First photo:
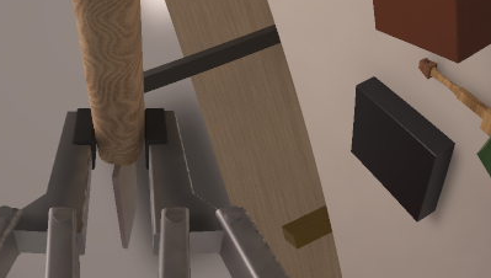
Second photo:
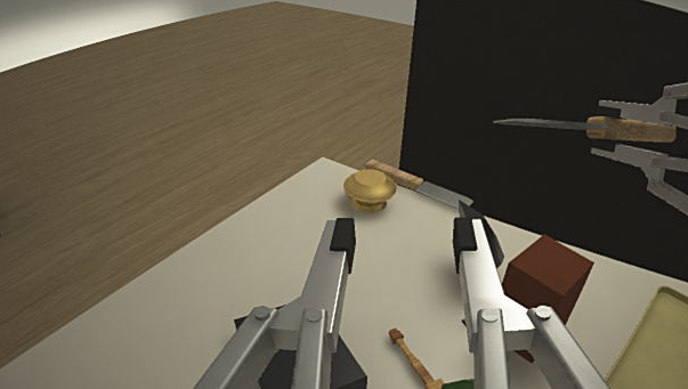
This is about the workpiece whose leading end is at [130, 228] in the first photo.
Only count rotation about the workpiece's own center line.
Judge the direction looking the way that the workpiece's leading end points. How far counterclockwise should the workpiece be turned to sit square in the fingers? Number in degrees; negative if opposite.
11

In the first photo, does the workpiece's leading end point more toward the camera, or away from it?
away

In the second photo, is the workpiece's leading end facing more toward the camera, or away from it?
toward

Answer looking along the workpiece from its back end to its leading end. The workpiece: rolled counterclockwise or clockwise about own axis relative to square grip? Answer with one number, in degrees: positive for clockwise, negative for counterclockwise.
11

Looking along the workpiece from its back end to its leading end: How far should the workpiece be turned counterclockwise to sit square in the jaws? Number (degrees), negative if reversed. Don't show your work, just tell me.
11

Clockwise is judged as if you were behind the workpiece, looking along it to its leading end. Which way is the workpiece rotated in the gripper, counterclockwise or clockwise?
clockwise
